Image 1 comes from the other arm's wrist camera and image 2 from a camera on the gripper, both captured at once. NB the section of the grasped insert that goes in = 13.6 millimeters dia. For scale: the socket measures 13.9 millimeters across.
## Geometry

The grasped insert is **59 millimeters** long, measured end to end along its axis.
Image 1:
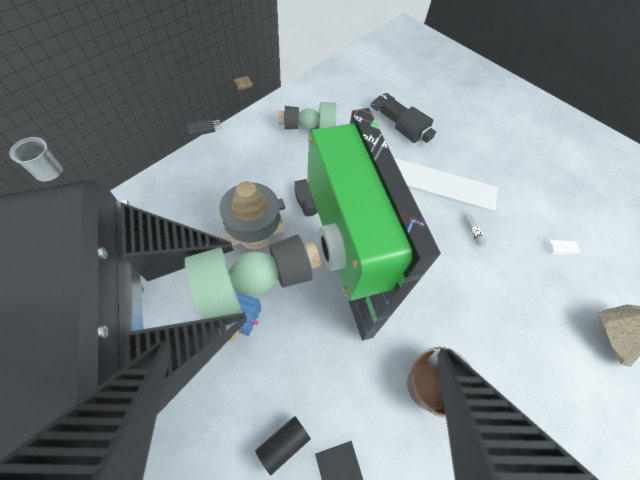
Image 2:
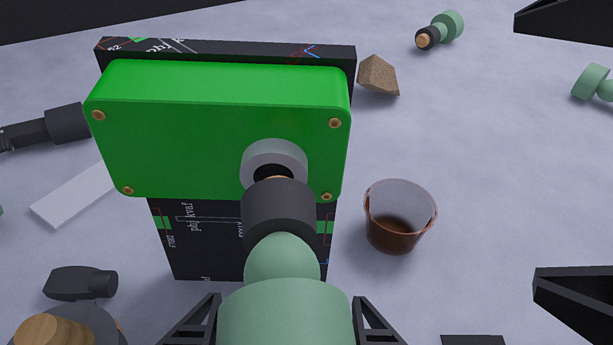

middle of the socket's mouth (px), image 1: (325, 248)
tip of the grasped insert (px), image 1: (315, 253)
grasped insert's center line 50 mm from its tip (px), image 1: (216, 285)
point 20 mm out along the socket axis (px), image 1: (286, 257)
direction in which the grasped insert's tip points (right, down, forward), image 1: [0.93, -0.29, 0.23]
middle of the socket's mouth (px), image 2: (273, 178)
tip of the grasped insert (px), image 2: (277, 189)
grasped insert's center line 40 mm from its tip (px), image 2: (283, 302)
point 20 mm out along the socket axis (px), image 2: (269, 225)
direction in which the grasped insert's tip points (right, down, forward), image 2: [-0.09, -0.70, 0.71]
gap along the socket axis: 5.4 mm
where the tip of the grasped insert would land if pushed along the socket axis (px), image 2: (278, 177)
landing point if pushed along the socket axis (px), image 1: (326, 251)

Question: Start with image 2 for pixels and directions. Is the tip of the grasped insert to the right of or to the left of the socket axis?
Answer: right

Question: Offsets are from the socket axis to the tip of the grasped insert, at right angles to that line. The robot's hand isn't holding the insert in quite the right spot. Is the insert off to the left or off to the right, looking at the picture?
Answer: It's off to the right.

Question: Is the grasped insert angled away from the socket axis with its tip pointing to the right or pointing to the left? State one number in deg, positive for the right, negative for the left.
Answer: -5

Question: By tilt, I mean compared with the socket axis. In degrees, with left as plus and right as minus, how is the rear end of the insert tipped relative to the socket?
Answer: -5°

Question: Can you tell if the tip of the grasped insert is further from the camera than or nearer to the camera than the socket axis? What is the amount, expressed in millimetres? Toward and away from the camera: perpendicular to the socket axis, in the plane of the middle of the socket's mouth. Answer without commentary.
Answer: nearer, 0.4 mm
